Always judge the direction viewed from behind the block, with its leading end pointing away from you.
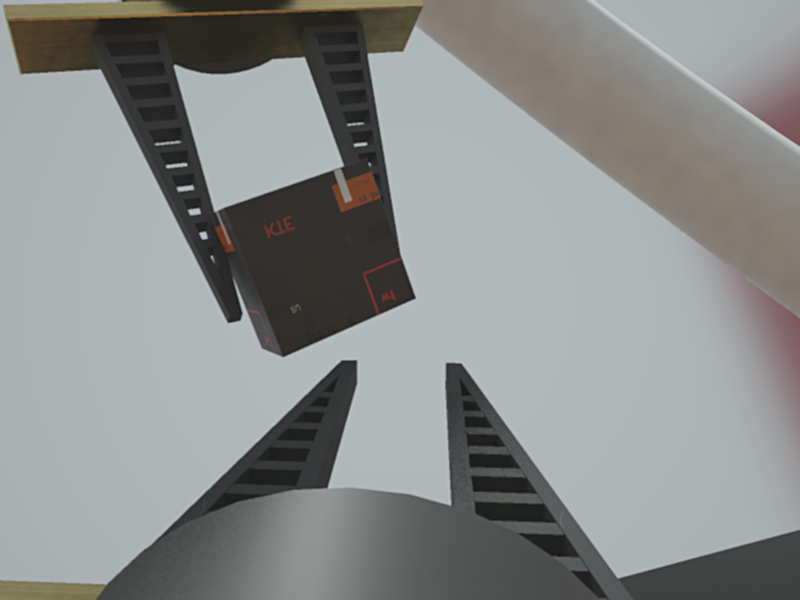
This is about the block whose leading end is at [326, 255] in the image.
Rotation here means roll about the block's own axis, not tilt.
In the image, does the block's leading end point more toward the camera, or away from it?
Toward
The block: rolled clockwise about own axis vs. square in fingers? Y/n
Yes
